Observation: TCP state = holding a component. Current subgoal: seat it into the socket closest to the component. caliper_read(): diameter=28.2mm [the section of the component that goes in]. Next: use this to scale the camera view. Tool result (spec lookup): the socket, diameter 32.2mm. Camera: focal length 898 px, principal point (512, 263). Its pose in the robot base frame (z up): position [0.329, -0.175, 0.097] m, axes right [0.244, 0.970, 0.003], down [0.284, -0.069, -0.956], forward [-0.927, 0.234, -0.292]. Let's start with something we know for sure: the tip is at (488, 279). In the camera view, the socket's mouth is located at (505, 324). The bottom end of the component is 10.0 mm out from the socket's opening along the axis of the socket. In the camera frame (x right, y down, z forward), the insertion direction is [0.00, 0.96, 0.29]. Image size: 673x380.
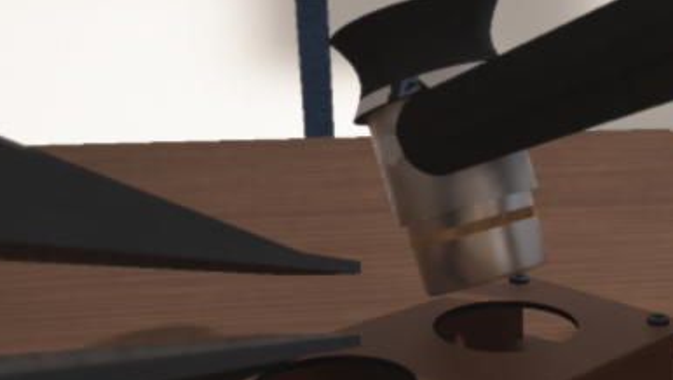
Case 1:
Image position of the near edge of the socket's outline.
(506, 352)

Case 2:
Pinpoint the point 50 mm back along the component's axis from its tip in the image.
(424, 58)

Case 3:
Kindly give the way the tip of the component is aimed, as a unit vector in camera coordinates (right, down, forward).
[0.27, 0.96, 0.05]

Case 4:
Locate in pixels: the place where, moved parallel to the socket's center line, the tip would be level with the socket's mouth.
(488, 322)

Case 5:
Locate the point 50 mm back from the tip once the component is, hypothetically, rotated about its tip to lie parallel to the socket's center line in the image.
(487, 45)

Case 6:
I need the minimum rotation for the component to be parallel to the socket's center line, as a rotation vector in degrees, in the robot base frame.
[-12, 17, 0]

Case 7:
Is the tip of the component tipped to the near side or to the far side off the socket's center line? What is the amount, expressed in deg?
near side, 14 degrees

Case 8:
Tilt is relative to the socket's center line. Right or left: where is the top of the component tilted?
left

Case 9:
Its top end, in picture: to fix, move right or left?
right

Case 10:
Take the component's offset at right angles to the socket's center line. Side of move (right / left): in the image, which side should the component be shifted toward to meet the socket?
Right

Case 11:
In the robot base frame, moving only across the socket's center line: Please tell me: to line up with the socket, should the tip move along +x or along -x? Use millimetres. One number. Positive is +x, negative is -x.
+2.3

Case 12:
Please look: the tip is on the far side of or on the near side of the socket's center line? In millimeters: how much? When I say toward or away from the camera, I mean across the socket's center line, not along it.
far side, 1.5 mm

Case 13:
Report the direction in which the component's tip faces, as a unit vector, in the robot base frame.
[0.29, 0.21, -0.93]

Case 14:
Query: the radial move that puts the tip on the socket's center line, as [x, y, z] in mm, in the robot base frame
[2.3, 3.3, 0.0]
